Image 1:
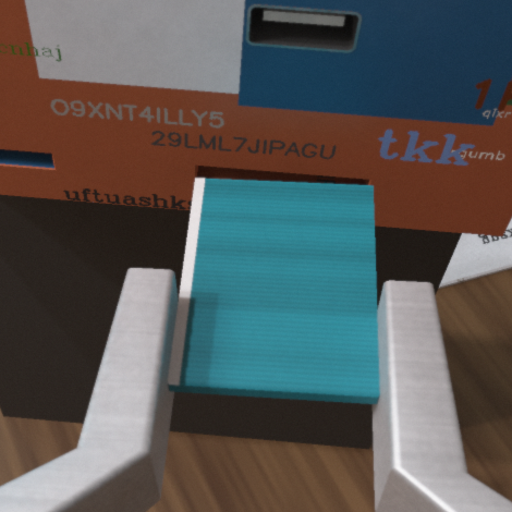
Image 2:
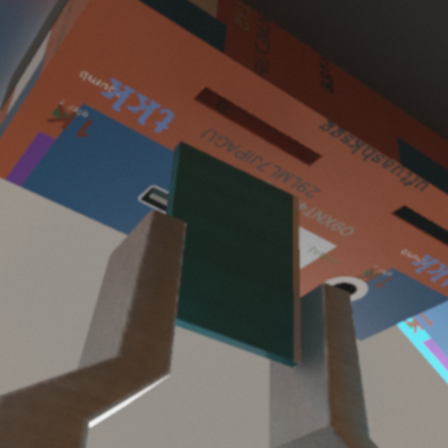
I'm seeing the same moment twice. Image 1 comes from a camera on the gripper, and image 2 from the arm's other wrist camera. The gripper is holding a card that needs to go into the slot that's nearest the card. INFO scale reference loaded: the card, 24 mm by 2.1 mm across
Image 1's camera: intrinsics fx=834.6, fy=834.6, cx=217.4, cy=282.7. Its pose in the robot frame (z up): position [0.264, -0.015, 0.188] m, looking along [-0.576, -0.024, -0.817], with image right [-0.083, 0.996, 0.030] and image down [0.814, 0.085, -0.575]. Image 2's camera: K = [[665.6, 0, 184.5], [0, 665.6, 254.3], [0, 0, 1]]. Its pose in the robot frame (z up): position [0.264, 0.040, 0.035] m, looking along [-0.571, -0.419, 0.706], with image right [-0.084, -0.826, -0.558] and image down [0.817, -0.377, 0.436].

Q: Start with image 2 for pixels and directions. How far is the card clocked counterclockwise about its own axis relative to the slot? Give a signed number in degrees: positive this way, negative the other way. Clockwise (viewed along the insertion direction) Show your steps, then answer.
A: Across its leading end, its midline runs from (177, 143) to (295, 199)
Matched to the slot, that would run from (180, 141) to (292, 201)
So it's rolled about 3° counterclockwise
Final answer: 3
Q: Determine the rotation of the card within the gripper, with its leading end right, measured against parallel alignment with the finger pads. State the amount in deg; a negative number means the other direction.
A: 0
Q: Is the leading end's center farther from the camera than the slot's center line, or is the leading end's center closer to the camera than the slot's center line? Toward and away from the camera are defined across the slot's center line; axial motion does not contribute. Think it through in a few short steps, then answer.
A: Image 2: leading end at (238, 172), slot at (260, 128)
Image 1: leading end at (283, 185), slot at (281, 180)
Let g be the gap along the axis, d the offset away from image 2's camera, and s the offset to the right in image 2
s ≈ -3.3 mm
In image 2 it looks 7.4 mm out along the axis: 0.7 g + 0.72 d + 0.01 s = 7.4
In image 1 it looks 0.7 mm out along the axis: 0.74 g - 0.56 d + 0.38 s = 0.7
Solving: g = 6.0 mm, d = 4.5 mm
Final answer: Farther
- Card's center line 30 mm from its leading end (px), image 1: (273, 378)
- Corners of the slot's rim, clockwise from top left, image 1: (196, 166), (369, 180), (366, 195), (196, 180)
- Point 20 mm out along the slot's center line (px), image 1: (276, 293)
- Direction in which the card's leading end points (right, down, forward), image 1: [0.08, -0.81, 0.58]
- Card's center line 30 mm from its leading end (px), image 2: (230, 329)
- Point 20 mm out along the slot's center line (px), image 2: (257, 222)
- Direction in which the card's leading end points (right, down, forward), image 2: [0.09, -0.82, 0.57]
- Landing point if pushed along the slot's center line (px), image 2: (240, 146)
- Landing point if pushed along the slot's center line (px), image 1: (285, 153)
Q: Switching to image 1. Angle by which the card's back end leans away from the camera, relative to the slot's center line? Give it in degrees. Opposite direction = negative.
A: 0
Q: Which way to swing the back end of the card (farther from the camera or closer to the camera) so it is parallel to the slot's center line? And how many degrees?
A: 0 degrees
